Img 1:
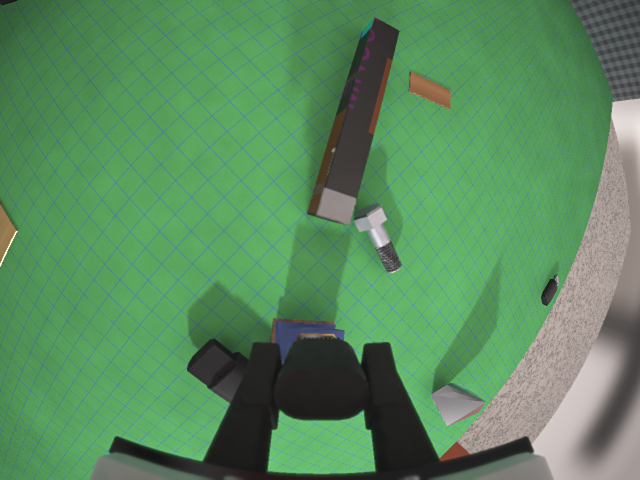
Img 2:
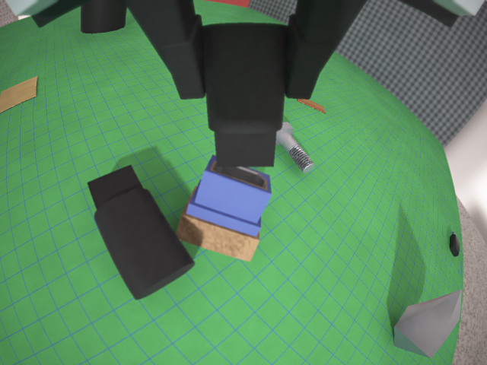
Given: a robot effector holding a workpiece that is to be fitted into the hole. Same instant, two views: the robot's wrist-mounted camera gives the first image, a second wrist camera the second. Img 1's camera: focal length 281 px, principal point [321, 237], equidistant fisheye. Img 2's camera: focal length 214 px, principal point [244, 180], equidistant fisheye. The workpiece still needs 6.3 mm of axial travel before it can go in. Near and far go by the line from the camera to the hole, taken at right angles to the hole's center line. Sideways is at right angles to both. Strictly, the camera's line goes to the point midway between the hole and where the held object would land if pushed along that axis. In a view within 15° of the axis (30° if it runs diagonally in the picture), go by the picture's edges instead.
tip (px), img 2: [245, 159]
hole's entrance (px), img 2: [240, 172]
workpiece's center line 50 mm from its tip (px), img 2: [245, 28]
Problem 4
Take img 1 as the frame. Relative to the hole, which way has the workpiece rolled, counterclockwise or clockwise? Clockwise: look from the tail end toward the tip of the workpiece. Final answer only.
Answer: counterclockwise
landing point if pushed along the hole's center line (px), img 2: [240, 172]
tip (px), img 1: [321, 348]
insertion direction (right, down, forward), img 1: [-0.35, 0.24, 0.90]
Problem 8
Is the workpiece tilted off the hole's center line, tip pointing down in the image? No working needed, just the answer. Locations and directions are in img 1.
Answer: no
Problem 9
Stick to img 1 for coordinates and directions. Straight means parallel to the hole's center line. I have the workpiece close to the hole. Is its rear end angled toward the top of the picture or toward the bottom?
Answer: Bottom
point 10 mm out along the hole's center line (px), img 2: [249, 152]
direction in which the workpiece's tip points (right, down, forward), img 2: [0.00, 0.79, 0.61]
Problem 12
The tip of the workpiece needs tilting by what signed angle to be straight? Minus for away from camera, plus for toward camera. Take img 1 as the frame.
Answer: +17°
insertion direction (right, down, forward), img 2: [-0.35, 0.81, 0.47]
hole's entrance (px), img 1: [317, 346]
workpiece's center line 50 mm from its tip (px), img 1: [321, 394]
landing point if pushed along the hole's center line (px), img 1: [316, 346]
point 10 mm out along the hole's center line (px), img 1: [324, 349]
